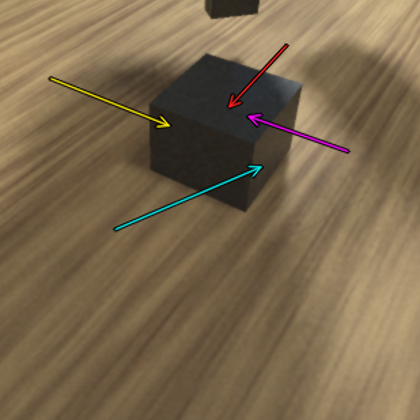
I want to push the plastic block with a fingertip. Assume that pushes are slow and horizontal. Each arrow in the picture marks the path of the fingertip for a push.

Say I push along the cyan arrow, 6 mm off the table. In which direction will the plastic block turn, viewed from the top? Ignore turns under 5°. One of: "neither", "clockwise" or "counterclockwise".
counterclockwise
